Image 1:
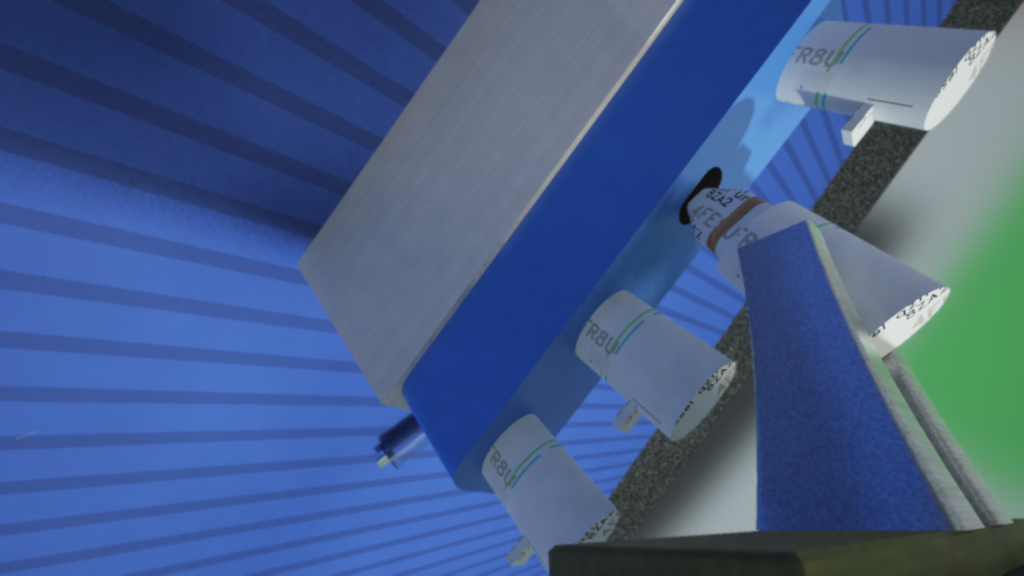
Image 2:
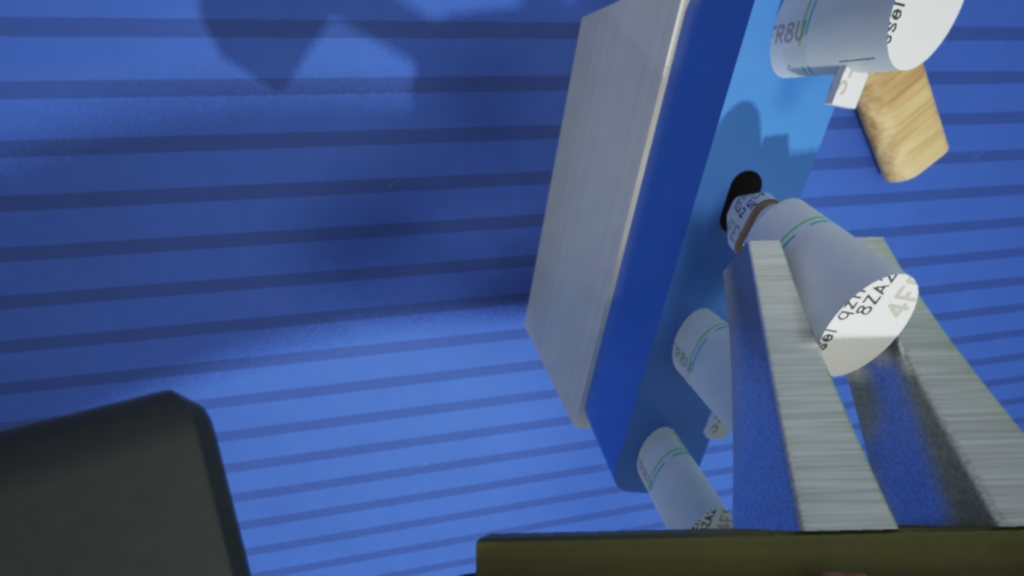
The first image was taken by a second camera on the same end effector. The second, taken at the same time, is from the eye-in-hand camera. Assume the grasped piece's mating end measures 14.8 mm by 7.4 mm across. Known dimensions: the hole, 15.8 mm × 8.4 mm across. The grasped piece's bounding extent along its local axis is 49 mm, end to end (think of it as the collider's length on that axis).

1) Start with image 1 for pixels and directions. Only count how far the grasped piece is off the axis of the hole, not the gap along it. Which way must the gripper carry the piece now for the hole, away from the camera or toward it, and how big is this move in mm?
Away from the camera, 2 mm.

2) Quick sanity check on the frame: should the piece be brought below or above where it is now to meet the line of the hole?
Above

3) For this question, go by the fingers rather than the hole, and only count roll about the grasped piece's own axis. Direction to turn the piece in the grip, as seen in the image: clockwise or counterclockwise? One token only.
counterclockwise

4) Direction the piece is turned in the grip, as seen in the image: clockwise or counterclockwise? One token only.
clockwise

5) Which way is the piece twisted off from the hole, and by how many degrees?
Clockwise, 2°

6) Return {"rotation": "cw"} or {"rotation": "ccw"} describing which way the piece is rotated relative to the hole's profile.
{"rotation": "cw"}

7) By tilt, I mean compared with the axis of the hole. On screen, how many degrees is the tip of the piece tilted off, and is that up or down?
9°, up

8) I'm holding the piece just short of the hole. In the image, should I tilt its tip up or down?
Down

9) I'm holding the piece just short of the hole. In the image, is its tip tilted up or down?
Up

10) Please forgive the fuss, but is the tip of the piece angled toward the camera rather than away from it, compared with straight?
No
